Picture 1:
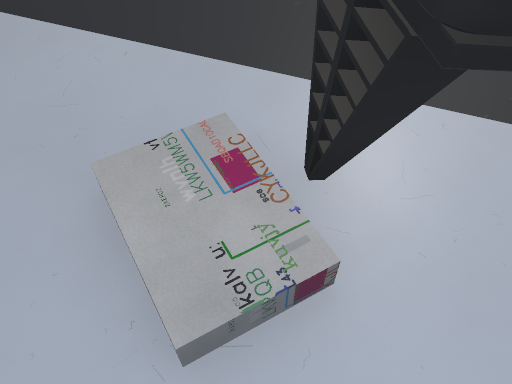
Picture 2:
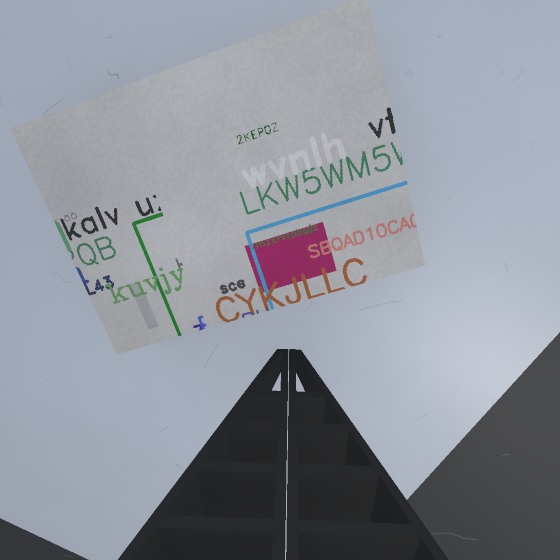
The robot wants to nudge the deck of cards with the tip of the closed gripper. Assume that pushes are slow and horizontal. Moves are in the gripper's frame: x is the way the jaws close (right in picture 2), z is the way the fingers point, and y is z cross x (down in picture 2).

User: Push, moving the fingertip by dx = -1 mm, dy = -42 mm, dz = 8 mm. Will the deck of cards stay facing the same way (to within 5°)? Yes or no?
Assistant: No

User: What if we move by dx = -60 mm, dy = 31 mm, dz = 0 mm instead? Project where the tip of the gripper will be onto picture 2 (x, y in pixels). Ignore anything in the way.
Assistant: [113, 427]

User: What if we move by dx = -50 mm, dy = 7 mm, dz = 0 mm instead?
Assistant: [129, 371]
